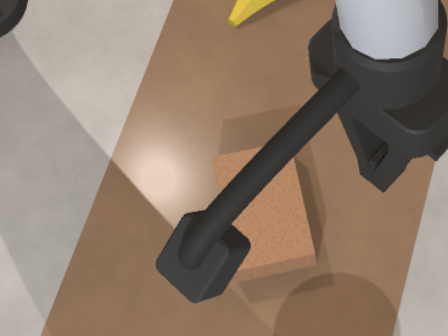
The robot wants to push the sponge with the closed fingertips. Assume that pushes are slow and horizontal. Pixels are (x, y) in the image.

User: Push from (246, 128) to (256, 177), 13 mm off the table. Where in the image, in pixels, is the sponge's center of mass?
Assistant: (263, 210)

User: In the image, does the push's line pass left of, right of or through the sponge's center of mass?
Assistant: Through it

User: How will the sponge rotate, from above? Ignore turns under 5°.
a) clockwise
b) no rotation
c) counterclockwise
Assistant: b
